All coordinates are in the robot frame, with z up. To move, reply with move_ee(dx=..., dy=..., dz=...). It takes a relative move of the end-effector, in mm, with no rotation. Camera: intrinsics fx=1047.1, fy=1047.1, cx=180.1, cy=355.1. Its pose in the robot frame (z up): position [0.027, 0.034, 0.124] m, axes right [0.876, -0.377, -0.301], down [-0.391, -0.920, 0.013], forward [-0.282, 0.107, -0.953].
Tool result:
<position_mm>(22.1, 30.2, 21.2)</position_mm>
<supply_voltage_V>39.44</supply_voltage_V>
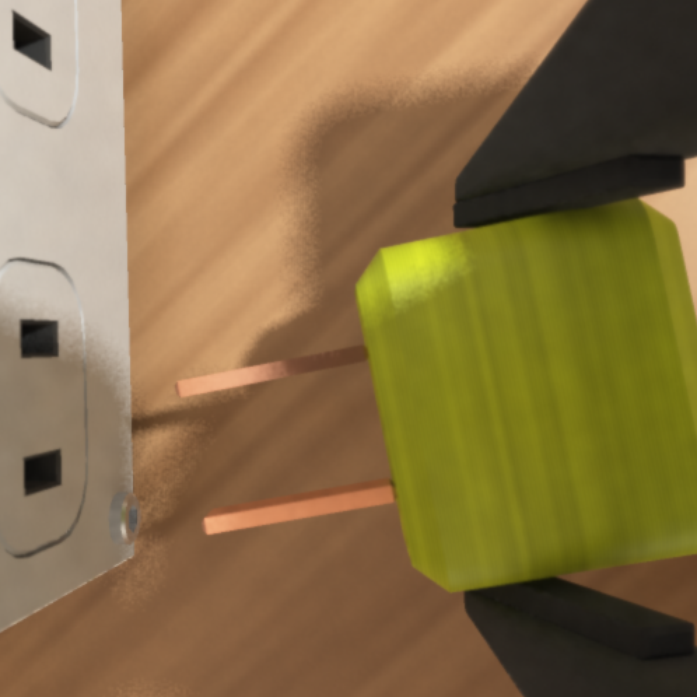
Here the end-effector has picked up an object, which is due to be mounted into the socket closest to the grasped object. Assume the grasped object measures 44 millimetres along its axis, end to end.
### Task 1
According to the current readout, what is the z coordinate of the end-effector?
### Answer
21.2
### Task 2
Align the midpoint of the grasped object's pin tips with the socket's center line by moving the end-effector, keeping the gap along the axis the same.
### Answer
move_ee(dx=1.9, dy=4.6, dz=3.0)
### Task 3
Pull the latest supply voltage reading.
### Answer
39.44 V
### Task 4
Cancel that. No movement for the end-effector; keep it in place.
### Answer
move_ee(dx=0.0, dy=0.0, dz=0.0)
